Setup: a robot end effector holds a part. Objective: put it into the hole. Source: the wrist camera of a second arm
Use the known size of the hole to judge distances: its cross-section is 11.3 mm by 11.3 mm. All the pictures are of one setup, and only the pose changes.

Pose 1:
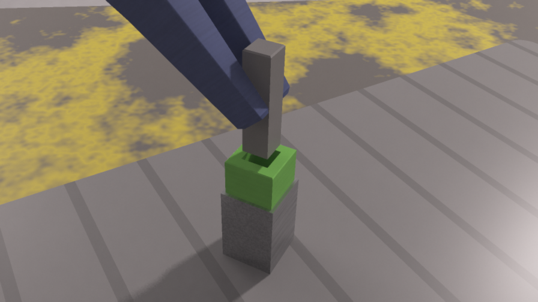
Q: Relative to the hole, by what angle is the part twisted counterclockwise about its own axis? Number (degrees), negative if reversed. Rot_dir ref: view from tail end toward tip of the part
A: 0
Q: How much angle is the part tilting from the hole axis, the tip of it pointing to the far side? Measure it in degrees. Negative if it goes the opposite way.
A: 0
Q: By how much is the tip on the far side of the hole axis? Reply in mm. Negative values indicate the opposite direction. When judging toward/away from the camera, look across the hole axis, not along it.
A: 0.0
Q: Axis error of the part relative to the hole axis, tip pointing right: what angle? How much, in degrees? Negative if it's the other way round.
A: 0
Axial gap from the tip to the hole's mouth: 3.2 mm

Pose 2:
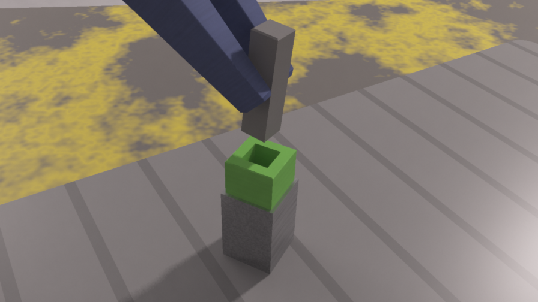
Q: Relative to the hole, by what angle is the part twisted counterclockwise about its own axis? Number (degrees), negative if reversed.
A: -7
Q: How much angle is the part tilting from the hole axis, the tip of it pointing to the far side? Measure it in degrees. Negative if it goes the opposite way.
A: +2
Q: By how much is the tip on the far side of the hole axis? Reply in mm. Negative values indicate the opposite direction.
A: +2.5
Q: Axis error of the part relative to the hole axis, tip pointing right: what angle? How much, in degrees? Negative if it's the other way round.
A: -5
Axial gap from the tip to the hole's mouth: 9.6 mm

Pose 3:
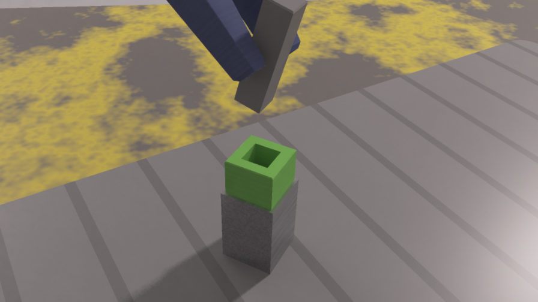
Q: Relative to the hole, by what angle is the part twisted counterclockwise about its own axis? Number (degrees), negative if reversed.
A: 0
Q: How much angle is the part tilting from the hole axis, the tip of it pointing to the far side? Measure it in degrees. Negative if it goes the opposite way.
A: +8
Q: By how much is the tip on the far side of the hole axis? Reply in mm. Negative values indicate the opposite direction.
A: +4.2
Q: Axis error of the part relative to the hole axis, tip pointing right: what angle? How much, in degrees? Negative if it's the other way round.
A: -13
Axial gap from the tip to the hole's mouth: 22.0 mm

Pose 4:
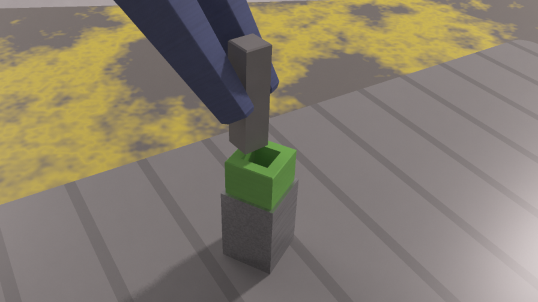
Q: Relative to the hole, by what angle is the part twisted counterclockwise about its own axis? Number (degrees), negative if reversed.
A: -24
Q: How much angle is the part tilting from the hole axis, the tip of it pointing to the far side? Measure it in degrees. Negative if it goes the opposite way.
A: -1
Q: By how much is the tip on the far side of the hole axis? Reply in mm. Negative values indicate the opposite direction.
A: +1.9
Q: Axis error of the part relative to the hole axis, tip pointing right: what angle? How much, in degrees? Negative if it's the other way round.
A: 0
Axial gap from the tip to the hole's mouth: 3.8 mm

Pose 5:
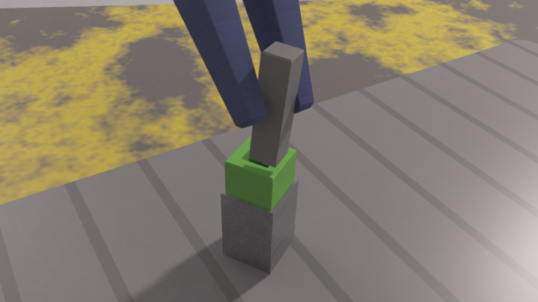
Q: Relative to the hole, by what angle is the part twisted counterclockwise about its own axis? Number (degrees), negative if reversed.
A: +2
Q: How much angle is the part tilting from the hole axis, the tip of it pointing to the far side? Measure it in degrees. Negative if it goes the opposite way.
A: -2
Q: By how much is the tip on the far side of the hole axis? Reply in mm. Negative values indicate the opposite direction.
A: -7.6
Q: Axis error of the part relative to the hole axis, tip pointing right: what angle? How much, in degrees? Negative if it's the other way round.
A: -5
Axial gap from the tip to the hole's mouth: 5.5 mm

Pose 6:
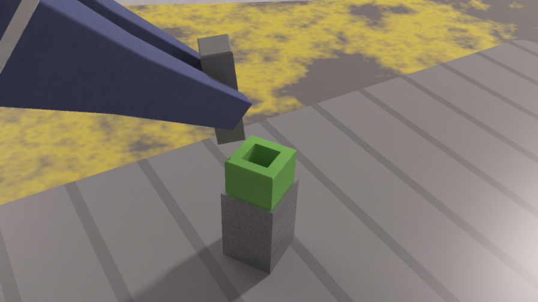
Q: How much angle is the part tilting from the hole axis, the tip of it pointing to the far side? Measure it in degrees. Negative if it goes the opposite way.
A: +11
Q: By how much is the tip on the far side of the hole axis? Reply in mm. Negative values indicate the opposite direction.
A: +6.9
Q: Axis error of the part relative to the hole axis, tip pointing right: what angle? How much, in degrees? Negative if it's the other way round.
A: +6
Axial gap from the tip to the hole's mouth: 5.4 mm

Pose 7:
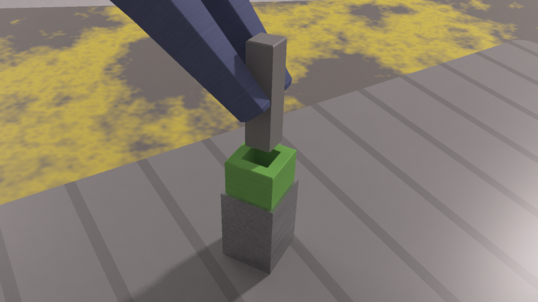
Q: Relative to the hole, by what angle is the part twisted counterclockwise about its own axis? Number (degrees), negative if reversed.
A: 0
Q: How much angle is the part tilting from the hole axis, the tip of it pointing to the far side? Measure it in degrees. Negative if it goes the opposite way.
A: -6
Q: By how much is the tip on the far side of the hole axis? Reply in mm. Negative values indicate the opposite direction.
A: +4.1
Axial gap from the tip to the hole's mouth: 2.5 mm

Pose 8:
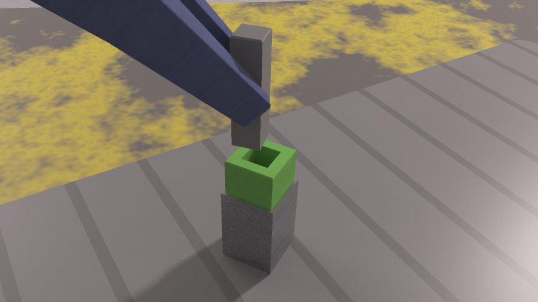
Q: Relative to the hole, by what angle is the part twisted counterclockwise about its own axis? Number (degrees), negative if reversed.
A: +11
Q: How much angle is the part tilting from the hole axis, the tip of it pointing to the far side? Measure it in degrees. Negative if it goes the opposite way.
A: 0
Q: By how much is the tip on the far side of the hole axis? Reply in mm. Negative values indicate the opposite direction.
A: -5.7
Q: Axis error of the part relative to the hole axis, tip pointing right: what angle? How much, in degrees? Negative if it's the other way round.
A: 0
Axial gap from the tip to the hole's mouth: 11.2 mm
